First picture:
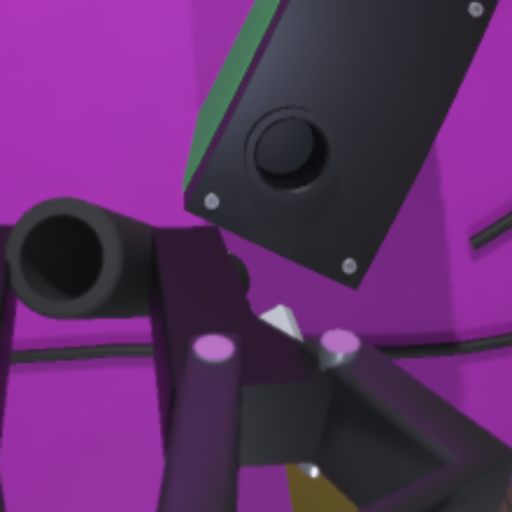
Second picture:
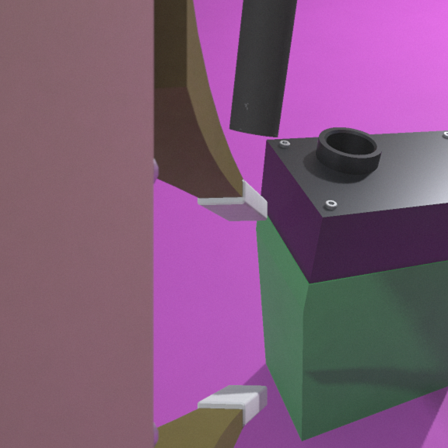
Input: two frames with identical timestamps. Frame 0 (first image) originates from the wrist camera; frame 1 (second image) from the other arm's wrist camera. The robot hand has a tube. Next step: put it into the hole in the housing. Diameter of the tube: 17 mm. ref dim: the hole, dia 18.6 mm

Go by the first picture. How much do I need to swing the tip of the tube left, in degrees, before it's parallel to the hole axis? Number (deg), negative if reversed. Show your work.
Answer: Tip at (217, 282)
50 mm back along its center line: (175, 276)
If it were straight, that would be at (226, 347)
The difference has a component of 51.5 px left
At about 4.82 px/mm, that's 51.5 / 4.82 = 10.7 mm
Its back end leans asin(10.7 / 50) = 12° that way, so its tip points right
Final answer: 12
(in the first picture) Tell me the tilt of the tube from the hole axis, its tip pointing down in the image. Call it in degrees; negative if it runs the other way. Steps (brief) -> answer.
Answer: Tip at (217, 282)
50 mm back along its center line: (175, 276)
If it were straight, that would be at (226, 347)
The difference has a component of 66.6 px up in the image
At about 4.48 px/mm, that's 66.6 / 4.48 = 14.9 mm
Its back end leans asin(14.9 / 50) = 17° that way, so its tip points down in the image
Final answer: 17
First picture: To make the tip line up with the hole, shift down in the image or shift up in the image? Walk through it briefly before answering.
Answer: Tip at (217, 282), hole at (292, 155)
Gap along the axis ≈ 4.2 mm
Pushed straight in, it lands at (217, 277)
Its miss has a component of 121.9 px down in the image
Scale that way ≈ 3.68 px/mm
Offset = 121.9 / 3.68 = 33.1 mm
Final answer: Up
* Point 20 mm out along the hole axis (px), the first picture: (302, 166)
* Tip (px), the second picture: (253, 132)
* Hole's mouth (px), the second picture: (350, 141)
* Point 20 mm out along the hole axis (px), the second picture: (362, 89)
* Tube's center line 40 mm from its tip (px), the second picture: (269, 3)
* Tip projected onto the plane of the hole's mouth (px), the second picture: (252, 143)
